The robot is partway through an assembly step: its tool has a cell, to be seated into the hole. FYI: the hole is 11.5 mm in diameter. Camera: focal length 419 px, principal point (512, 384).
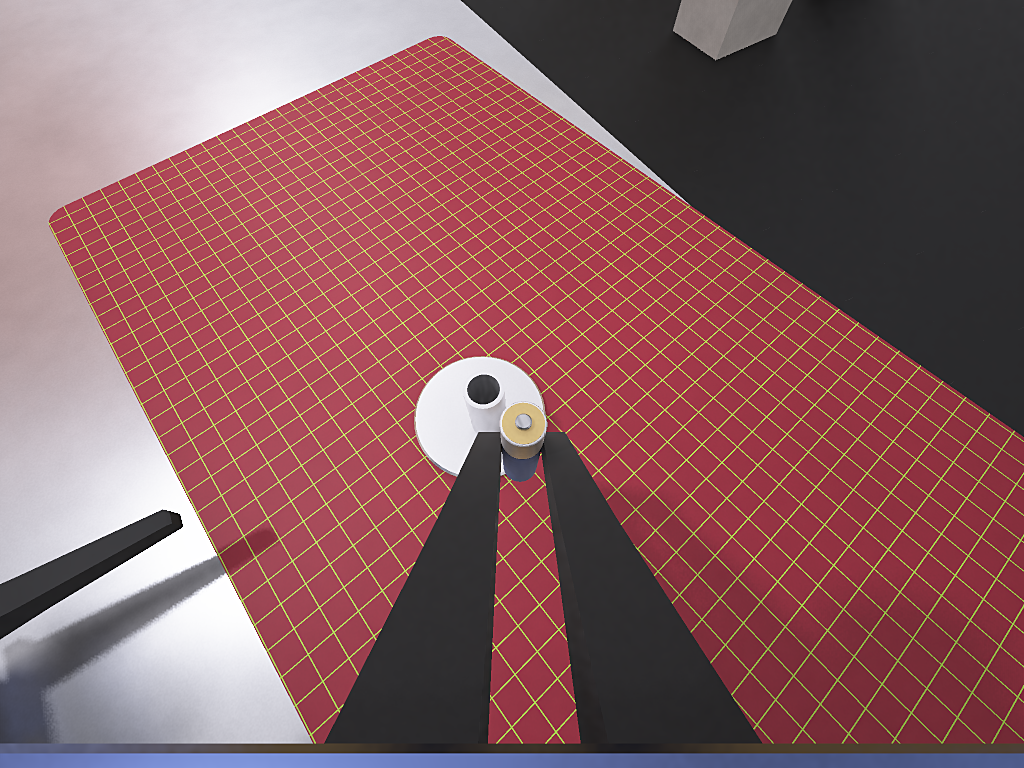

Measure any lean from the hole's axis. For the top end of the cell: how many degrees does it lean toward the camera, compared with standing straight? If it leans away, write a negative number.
+2.1°

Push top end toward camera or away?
away

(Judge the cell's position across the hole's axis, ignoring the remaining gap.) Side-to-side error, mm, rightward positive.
9.3 mm

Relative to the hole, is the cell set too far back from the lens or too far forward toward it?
Too far forward toward the lens, 28.8 mm.

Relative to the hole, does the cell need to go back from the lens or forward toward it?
Back from the lens, 28.8 mm.
